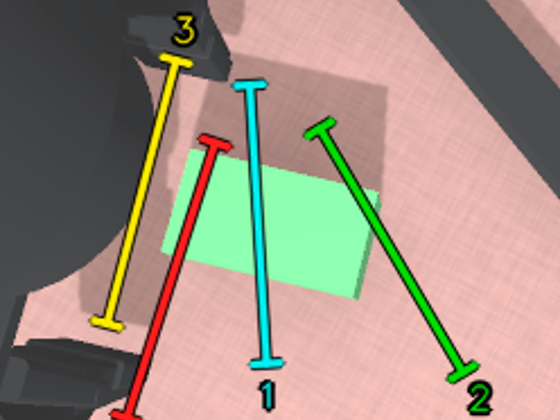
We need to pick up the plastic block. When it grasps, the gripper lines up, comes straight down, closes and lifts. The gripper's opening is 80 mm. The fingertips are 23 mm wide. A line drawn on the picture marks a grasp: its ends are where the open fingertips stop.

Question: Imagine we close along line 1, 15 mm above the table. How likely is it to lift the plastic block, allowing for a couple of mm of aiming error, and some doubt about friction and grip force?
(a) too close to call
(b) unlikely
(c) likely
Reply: c
